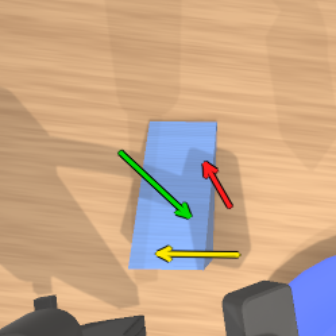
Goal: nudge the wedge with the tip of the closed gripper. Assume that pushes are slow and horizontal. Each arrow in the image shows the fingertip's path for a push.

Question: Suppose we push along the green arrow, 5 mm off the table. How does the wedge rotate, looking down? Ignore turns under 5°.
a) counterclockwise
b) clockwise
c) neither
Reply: b
